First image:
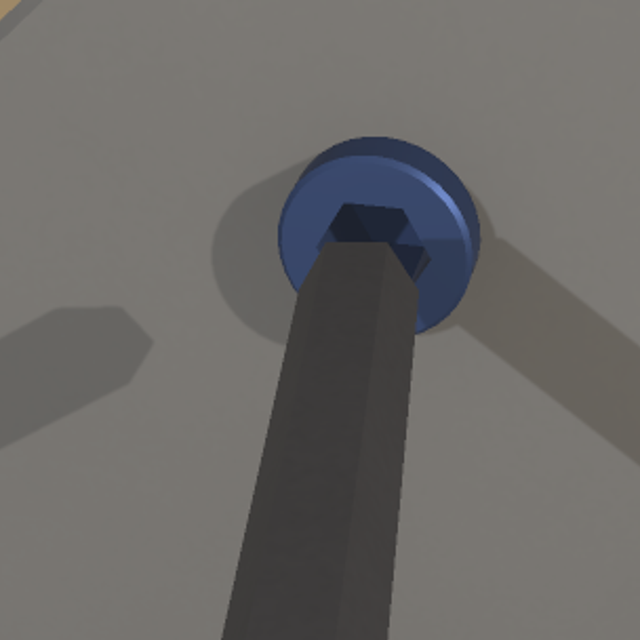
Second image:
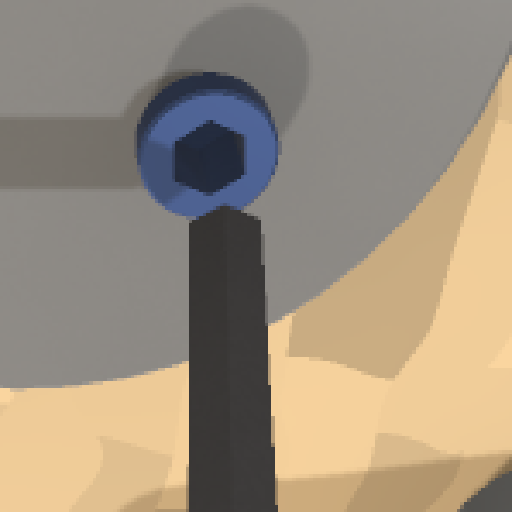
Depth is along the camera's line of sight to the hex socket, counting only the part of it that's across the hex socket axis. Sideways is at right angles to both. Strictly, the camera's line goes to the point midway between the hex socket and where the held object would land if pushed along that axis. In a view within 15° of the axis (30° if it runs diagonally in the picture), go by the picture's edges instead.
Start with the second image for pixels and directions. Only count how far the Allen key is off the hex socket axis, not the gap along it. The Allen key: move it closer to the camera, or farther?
Closer
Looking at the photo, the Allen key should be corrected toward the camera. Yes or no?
Yes
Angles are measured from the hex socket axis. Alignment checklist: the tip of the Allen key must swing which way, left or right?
left
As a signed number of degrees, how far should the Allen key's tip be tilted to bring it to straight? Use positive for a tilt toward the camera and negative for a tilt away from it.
-2°
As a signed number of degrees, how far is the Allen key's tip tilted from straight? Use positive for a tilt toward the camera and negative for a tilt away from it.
+2°
